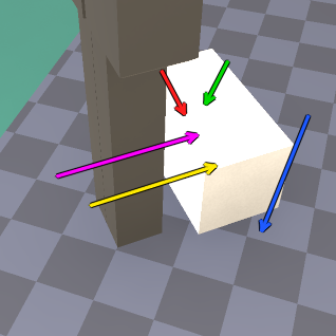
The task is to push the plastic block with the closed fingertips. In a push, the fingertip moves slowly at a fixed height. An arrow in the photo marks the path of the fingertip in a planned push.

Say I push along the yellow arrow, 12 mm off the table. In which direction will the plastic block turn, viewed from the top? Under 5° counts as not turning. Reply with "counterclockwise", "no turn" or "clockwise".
counterclockwise
